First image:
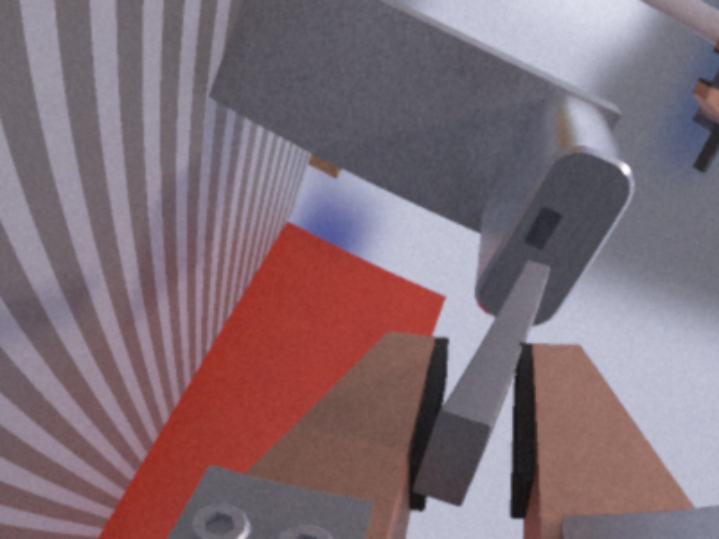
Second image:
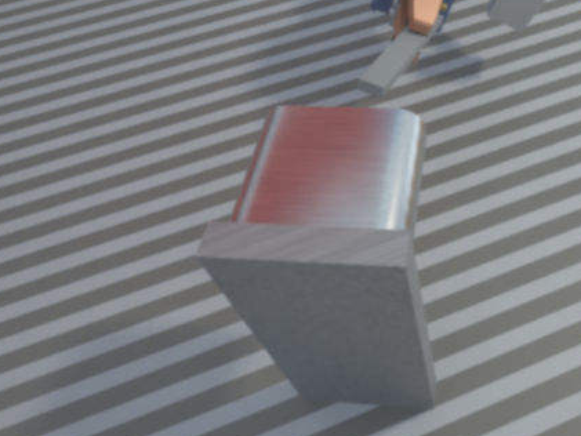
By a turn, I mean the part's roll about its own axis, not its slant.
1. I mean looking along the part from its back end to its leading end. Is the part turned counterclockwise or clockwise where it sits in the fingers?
Clockwise

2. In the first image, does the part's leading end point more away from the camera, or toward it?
Away

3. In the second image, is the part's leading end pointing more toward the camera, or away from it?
Toward

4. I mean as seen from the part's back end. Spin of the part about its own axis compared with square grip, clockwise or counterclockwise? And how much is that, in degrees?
Clockwise, 11°

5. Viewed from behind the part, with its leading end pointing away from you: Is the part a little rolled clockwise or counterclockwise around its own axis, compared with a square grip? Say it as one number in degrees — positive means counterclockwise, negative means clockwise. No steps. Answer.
-11
